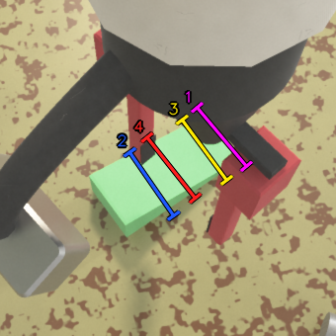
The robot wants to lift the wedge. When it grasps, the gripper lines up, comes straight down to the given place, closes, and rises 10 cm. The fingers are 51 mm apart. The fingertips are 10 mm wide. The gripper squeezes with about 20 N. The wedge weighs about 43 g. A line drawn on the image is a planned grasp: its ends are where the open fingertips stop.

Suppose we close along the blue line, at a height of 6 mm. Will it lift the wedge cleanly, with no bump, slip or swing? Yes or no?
Yes
